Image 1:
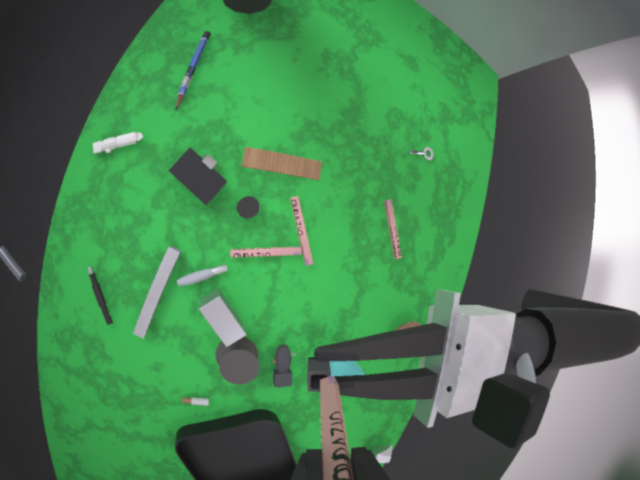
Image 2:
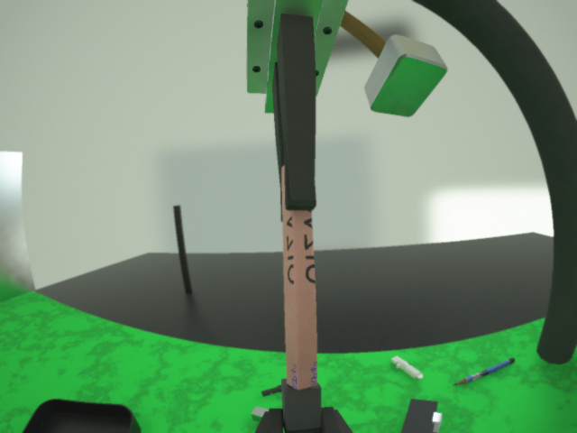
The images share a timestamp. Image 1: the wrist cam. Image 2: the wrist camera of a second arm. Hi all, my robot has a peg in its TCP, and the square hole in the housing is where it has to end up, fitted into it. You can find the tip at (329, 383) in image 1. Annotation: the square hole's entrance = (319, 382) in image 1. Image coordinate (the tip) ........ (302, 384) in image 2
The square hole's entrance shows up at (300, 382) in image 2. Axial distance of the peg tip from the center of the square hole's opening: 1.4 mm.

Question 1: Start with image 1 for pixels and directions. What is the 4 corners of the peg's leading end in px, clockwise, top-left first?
(320, 380), (333, 375), (338, 386), (325, 391)

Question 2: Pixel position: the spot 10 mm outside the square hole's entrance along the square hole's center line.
(319, 390)

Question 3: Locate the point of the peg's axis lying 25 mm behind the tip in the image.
(331, 405)

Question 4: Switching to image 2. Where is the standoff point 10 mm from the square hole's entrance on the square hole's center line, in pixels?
(299, 359)

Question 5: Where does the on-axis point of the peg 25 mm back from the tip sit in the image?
(300, 321)

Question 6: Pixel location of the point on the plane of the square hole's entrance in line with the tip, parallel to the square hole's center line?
(302, 388)

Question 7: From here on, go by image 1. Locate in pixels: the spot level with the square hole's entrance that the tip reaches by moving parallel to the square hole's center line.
(329, 382)

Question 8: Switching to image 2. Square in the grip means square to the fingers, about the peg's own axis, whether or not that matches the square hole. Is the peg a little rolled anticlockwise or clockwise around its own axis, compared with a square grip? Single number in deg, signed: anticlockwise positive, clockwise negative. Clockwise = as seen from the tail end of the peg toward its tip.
+20

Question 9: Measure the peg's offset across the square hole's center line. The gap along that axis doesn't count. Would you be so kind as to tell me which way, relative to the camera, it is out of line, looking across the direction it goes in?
Toward the camera

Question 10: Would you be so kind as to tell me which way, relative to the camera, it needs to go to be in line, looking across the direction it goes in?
Away from the camera

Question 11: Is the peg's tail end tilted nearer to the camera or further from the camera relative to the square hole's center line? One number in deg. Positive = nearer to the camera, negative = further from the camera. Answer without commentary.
0

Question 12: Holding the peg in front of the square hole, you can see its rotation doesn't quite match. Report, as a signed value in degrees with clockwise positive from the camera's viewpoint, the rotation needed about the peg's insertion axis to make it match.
+20 degrees

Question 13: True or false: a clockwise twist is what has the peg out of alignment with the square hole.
False

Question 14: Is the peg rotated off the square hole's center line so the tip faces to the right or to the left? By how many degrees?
0°

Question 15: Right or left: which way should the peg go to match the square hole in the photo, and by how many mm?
Left, 1 mm

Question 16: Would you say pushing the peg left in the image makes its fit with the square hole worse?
No

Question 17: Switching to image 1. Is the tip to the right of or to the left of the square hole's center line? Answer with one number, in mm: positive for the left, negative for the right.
-6

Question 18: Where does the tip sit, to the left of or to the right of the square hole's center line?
Right
